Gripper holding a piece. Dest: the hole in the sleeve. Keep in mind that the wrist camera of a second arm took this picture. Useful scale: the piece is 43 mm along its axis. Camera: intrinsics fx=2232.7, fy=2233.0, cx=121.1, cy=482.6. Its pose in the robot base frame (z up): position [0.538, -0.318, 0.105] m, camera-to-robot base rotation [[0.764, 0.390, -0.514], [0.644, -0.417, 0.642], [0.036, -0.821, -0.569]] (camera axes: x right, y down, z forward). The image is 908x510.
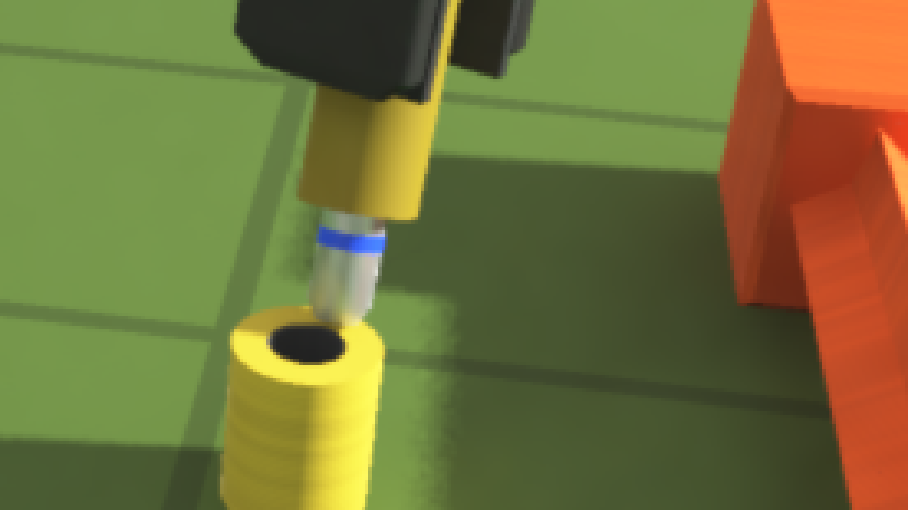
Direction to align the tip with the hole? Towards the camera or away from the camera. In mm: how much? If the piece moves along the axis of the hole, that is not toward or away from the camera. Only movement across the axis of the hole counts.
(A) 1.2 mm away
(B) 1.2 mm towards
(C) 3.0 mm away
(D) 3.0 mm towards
D
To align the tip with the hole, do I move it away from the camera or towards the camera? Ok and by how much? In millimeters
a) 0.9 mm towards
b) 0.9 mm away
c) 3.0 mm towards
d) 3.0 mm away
c
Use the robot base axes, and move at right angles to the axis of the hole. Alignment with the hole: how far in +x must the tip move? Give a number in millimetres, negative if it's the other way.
-0.1
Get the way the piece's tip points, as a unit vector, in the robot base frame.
[0.12, -0.32, -0.94]
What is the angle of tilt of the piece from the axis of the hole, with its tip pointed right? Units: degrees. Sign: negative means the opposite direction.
-5
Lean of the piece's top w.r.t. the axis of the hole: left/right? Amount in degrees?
5 degrees right
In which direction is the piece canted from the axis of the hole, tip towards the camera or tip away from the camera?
Towards
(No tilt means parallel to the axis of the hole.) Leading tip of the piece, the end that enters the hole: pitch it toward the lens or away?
Away
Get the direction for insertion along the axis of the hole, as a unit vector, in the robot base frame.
[0.00, 0.00, -1.00]
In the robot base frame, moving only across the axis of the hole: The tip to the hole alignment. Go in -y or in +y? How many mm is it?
3.6 mm -y
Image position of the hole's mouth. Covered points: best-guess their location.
(307, 344)
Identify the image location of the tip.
(335, 319)
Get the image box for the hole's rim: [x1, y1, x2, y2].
[269, 325, 344, 363]
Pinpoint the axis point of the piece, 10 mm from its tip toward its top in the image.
(358, 196)
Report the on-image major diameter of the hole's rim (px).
75
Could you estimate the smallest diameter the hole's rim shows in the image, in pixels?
38
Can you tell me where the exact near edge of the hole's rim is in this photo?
(305, 363)
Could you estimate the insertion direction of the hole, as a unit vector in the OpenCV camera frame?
[-0.04, 0.82, 0.57]
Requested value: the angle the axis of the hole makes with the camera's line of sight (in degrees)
59
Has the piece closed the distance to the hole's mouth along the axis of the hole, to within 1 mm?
Yes
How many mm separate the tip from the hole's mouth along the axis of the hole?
0.7 mm
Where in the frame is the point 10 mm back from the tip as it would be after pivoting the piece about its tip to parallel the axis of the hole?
(347, 208)
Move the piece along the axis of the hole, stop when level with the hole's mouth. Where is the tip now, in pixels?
(334, 327)
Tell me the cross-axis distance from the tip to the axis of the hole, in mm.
3.6
